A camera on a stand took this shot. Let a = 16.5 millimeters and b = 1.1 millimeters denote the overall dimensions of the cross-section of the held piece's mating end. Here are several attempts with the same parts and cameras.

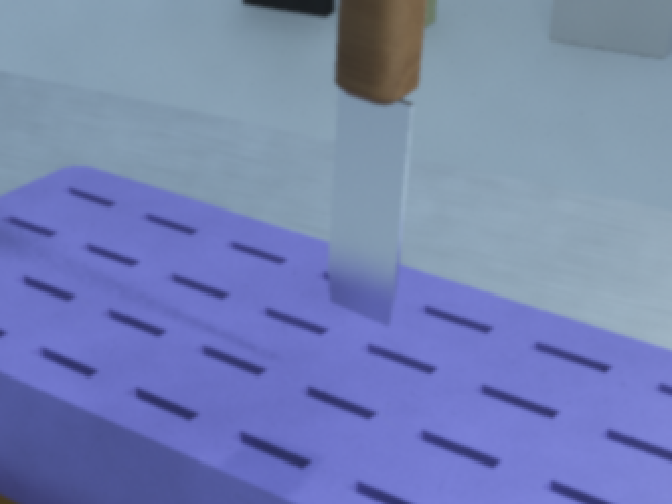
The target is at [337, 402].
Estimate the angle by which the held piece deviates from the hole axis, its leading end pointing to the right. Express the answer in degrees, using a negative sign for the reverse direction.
-2
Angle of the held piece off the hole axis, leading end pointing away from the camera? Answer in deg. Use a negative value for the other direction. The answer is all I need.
5
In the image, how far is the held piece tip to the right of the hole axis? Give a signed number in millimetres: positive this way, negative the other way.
4.0
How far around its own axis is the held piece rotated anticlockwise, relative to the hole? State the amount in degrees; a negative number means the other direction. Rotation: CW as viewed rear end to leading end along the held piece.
-1
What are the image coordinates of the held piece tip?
[359, 313]
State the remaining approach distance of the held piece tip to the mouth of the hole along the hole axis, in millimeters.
20.6 mm

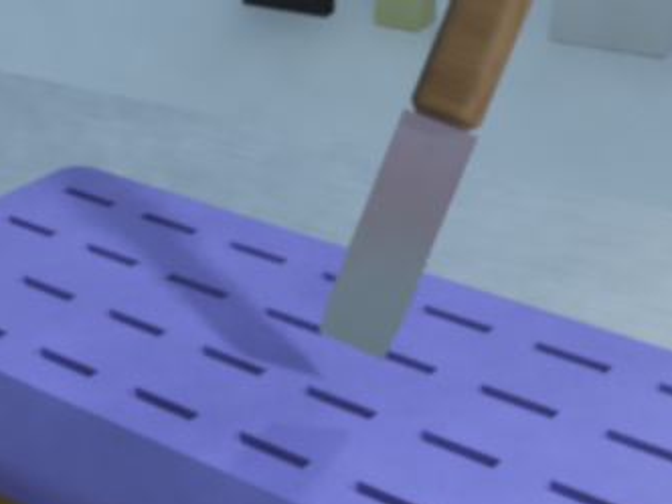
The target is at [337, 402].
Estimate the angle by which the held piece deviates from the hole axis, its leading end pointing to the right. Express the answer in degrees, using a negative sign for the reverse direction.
-20
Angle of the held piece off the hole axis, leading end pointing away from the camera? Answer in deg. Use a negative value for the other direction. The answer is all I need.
-19
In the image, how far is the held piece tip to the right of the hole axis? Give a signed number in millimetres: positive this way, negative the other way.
2.4
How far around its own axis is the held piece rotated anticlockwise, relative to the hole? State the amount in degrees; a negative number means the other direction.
16
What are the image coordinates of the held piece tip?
[350, 345]
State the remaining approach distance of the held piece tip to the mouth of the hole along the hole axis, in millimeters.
12.8 mm

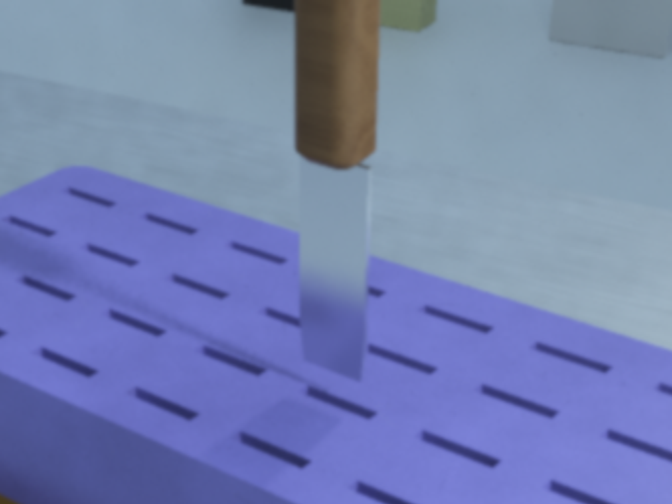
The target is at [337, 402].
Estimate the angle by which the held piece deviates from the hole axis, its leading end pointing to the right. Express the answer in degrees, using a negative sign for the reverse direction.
1
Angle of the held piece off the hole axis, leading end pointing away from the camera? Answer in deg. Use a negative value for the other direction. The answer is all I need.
2
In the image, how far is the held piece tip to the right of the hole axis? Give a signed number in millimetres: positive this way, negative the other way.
-1.2
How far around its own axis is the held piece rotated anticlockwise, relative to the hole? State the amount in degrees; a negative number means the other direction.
0
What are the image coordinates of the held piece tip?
[332, 370]
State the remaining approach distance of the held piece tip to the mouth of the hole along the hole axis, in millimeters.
6.2 mm

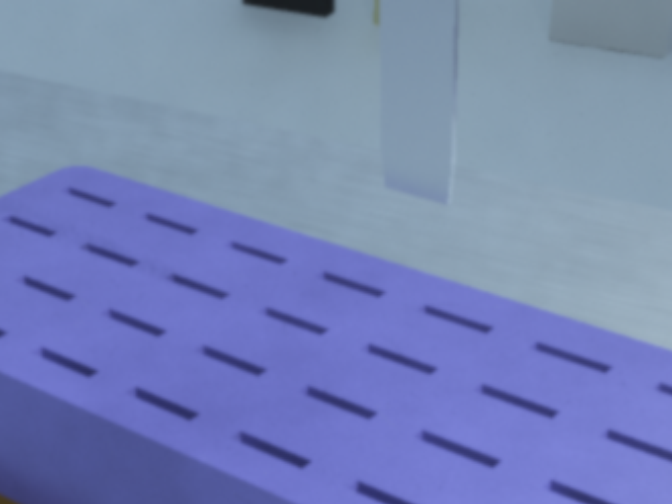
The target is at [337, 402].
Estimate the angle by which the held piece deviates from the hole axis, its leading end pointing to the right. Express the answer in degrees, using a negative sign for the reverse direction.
3
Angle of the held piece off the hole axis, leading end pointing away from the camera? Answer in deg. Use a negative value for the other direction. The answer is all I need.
4
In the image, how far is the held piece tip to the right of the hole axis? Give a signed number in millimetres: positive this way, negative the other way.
14.5
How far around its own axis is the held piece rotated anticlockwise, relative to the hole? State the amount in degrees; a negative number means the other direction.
0
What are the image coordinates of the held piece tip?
[417, 195]
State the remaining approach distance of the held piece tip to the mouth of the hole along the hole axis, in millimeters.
44.6 mm

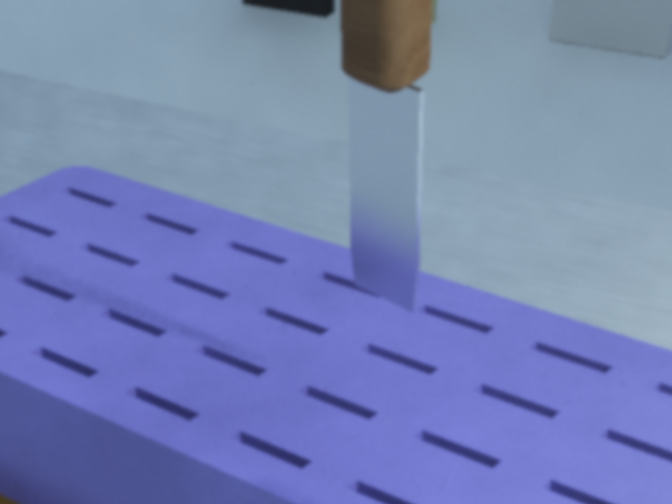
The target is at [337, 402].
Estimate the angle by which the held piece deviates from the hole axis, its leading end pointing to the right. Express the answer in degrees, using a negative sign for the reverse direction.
2
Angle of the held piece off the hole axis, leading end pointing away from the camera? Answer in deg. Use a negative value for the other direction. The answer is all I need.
10
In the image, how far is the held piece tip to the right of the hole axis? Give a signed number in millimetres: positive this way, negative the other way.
8.8
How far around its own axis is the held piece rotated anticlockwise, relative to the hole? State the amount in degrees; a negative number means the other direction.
-5
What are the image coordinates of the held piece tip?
[384, 297]
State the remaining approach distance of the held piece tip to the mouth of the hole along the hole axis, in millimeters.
28.1 mm

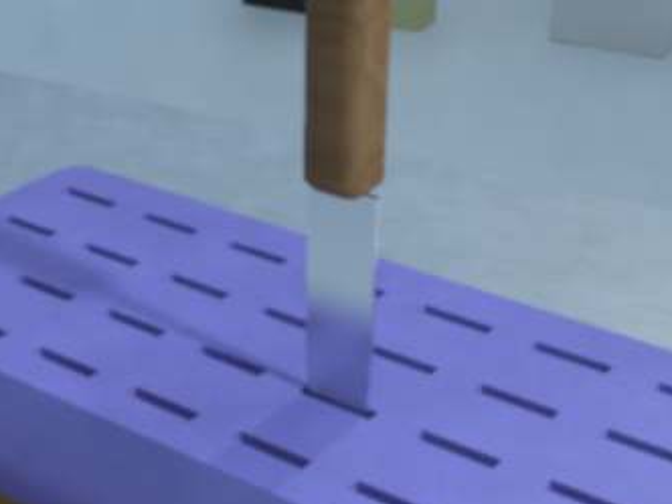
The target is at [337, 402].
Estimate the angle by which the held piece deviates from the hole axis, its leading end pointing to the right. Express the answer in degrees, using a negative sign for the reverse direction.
0
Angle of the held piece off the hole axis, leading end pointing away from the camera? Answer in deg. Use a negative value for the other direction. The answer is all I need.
0
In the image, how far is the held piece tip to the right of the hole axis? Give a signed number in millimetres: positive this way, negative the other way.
0.0
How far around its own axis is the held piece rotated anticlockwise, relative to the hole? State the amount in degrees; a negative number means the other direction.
0
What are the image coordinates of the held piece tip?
[337, 400]
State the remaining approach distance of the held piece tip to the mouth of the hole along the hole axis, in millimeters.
0.5 mm

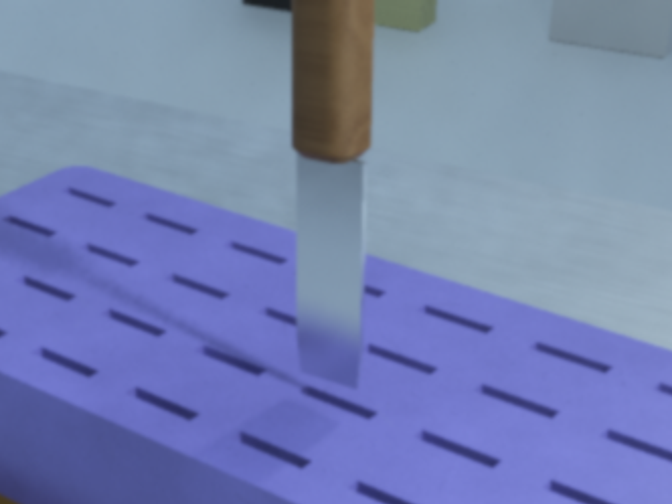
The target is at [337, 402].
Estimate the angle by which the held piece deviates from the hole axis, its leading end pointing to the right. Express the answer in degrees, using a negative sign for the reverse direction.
1
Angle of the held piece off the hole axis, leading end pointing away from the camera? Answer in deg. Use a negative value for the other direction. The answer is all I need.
-6
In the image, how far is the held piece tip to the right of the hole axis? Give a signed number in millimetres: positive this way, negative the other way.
-1.9
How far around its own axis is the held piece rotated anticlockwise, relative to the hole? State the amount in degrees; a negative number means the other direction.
-1
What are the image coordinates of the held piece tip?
[329, 380]
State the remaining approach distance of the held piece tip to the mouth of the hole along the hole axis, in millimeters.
5.0 mm

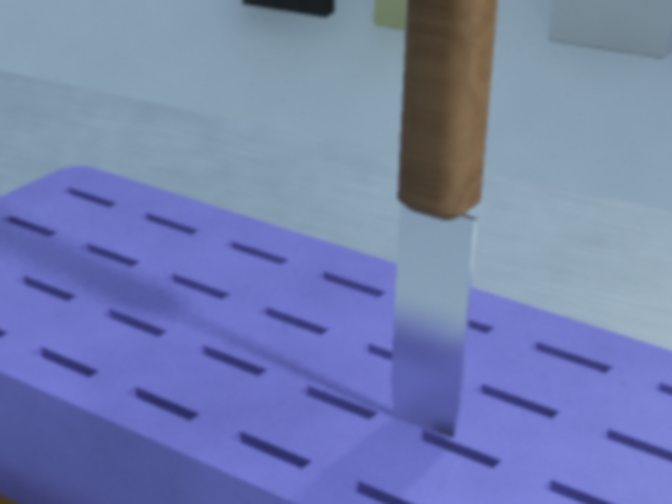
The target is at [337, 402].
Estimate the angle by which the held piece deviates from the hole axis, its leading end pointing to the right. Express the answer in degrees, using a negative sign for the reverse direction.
0
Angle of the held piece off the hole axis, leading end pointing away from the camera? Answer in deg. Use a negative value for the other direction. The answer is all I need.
0
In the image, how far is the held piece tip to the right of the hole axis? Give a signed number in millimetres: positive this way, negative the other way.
18.2
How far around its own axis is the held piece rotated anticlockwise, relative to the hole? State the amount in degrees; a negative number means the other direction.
-1
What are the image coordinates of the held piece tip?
[423, 425]
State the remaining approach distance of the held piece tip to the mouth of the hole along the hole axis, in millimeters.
0.8 mm
